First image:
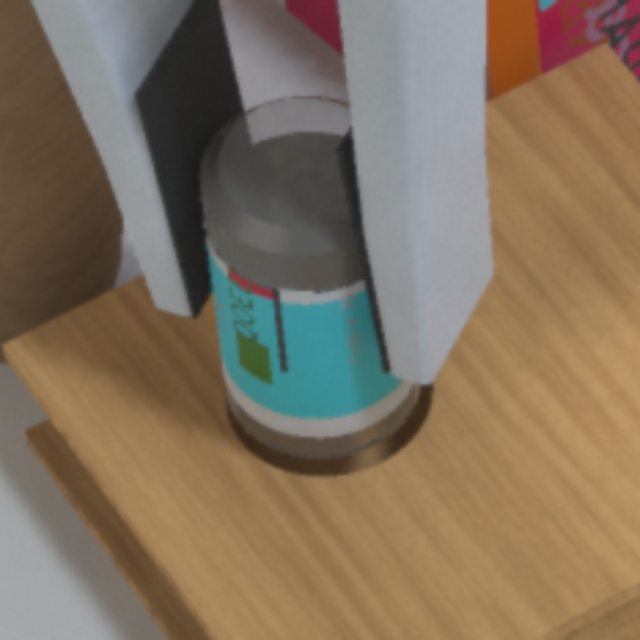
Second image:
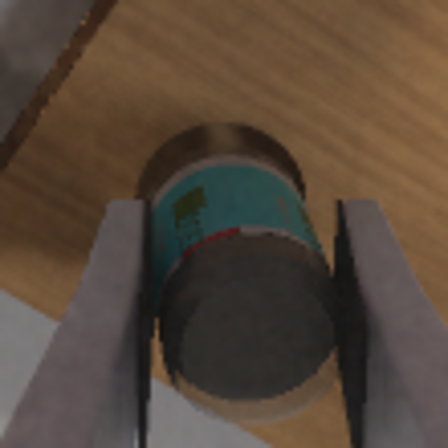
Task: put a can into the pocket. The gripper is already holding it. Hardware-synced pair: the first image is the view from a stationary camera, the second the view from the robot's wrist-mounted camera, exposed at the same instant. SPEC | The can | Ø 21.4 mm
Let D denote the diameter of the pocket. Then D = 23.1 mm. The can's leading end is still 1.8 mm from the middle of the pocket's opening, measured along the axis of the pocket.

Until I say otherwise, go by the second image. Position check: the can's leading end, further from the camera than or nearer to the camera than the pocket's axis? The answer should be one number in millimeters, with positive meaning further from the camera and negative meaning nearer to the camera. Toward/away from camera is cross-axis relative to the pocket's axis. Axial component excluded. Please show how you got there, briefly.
The second image: leading end at [221, 215], pocket at [220, 203]
The first image: leading end at [324, 391], pocket at [329, 393]
Let g be the gap along the axis, d the offset away from the second image's camera, and s the offset to the right in the second image
s ≈ -0.1 mm
In the second image it looks 1.6 mm out along the axis: 0.37 g + 0.93 d = 1.6
In the first image it looks 0.4 mm out along the axis: 0.62 g - 0.71 d - 0.33 s = 0.4
Solving: g = 1.8 mm, d = 1.0 mm
Final answer: 1.0
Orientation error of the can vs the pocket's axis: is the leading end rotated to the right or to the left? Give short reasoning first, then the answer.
Leading end at [221, 215]
30 mm back along its center line: [248, 313]
If it were straight, that would be at [236, 313]
The difference has a component of 12.3 px to the right
At about 8.62 px/mm, that's 12.3 / 8.62 = 1.4 mm
Its back end leans asin(1.4 / 30) = 3° that way, so its leading end points to the left
Final answer: left
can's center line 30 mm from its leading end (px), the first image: [307, 220]
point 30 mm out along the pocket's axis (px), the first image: [300, 219]
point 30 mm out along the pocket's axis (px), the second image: [235, 299]
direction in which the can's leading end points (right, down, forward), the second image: [-0.09, -0.39, 0.91]
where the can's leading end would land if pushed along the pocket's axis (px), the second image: [221, 210]
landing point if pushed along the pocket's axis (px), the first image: [326, 400]
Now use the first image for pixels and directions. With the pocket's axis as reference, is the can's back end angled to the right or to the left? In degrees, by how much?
right, 2 degrees
